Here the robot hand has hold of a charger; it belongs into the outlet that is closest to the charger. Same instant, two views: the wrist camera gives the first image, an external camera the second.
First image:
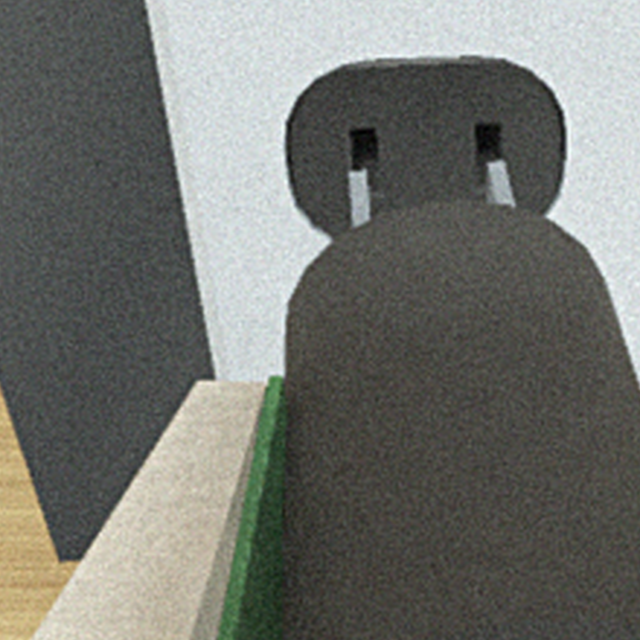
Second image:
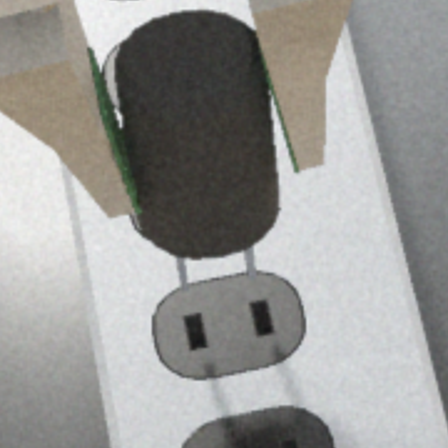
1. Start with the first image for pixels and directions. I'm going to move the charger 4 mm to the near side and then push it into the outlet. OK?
No. That move goes the wrong way. Swing the charger's tail end 3° left, pivoting on its leading end. Shift the charger 4 mm to the far side. Then push it straight in.

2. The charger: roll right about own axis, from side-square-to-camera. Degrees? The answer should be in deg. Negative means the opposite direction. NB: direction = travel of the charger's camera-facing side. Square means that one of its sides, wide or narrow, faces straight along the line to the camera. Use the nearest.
6
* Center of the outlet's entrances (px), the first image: (427, 160)
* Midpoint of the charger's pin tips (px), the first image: (427, 193)
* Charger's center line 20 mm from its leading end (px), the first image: (448, 327)
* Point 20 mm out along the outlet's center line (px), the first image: (436, 277)
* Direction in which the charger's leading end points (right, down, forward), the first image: [-0.12, -0.63, 0.76]
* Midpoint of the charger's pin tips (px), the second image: (216, 273)
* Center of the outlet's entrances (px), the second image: (228, 324)
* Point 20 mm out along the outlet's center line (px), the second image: (215, 260)
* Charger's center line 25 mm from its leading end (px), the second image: (206, 189)
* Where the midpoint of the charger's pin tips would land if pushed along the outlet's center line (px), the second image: (223, 310)
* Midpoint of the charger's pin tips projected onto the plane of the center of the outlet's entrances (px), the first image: (423, 131)

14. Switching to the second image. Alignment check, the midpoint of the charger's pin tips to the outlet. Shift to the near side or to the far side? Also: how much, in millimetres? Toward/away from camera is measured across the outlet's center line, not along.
3 mm to the near side

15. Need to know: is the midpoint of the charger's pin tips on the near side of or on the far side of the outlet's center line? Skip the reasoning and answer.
Far side
